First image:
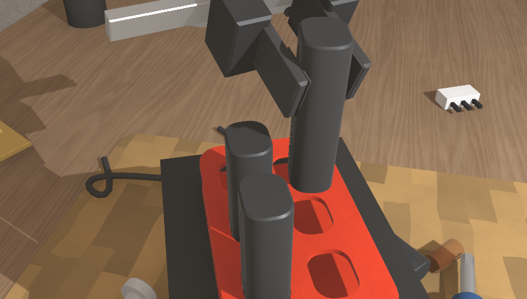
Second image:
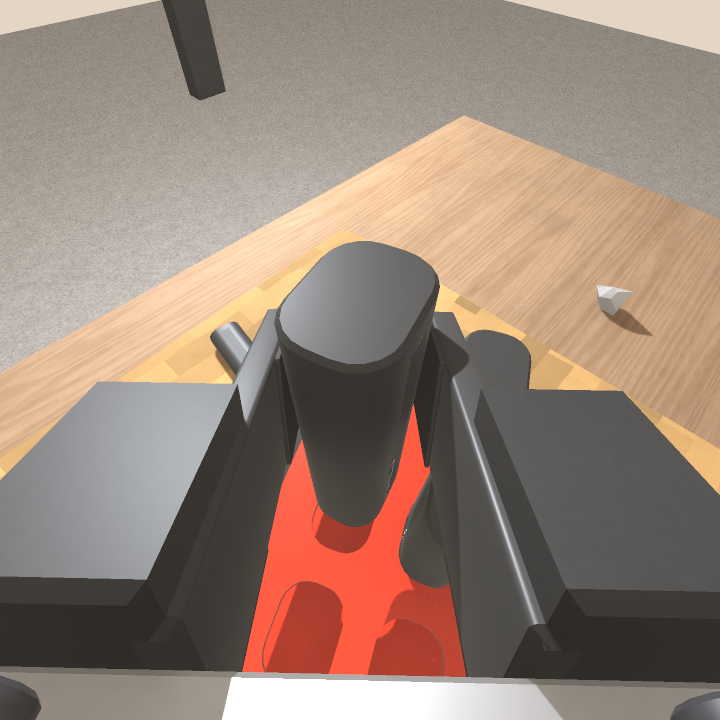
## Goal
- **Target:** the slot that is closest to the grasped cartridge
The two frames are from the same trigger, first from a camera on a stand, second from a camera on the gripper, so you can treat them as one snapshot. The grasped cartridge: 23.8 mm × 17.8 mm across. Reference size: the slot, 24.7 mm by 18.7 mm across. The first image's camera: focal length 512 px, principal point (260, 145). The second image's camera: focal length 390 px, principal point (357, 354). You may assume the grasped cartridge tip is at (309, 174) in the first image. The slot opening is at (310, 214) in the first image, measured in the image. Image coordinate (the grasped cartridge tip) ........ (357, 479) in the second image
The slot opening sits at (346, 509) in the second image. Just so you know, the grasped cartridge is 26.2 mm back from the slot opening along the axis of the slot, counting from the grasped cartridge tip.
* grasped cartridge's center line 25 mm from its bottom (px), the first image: (314, 127)
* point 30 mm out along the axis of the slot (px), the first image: (314, 163)
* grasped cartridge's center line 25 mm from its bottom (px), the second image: (358, 437)
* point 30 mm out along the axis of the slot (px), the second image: (345, 479)
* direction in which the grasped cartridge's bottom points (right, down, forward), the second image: [0.00, 0.62, 0.79]
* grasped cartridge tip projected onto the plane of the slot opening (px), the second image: (356, 505)
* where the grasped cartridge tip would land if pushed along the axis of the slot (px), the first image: (306, 218)
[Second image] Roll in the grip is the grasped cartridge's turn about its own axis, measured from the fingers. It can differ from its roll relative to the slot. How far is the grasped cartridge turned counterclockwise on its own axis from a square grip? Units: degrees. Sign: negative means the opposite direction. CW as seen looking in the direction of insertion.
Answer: -26
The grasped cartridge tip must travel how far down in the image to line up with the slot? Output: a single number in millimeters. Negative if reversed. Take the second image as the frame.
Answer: 1.2
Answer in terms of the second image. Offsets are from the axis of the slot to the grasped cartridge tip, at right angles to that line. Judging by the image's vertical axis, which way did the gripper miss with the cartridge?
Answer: Up
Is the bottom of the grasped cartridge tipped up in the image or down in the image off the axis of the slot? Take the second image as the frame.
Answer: down
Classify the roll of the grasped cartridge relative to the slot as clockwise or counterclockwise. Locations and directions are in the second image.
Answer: clockwise
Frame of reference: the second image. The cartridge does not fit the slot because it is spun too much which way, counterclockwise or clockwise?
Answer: clockwise
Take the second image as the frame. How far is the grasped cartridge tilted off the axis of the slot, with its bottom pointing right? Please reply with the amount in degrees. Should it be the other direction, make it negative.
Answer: 1
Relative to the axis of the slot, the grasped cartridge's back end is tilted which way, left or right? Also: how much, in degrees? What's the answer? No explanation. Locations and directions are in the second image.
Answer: 1° left
